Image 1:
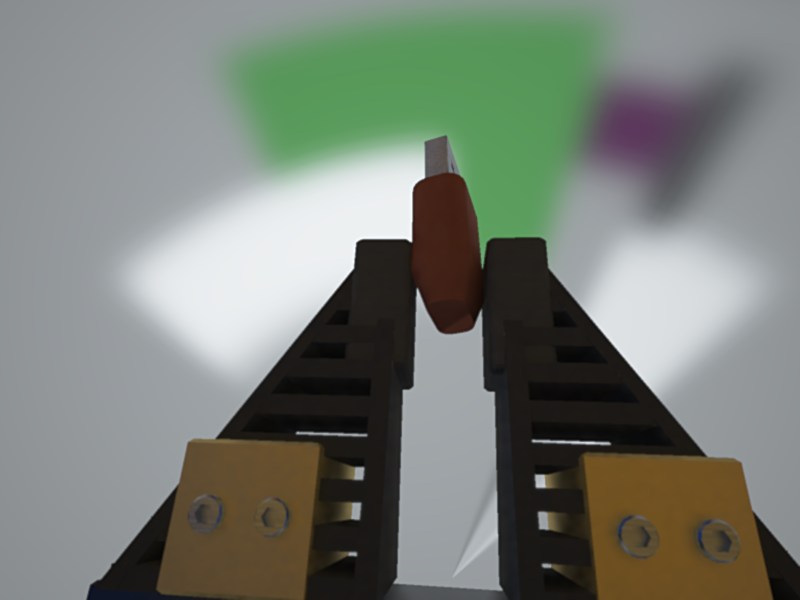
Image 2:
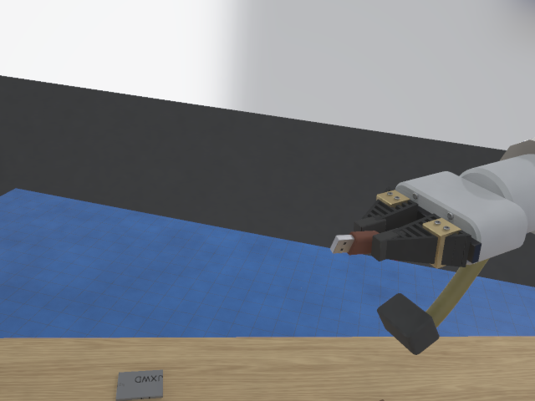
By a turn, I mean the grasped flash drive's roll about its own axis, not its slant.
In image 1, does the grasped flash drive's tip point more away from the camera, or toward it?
away
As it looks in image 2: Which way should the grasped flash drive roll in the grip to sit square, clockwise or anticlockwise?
anticlockwise
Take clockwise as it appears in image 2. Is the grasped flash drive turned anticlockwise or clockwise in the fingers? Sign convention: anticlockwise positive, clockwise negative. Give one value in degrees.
-15
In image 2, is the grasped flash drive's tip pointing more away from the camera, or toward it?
toward
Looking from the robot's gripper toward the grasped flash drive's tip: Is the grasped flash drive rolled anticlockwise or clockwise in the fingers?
anticlockwise
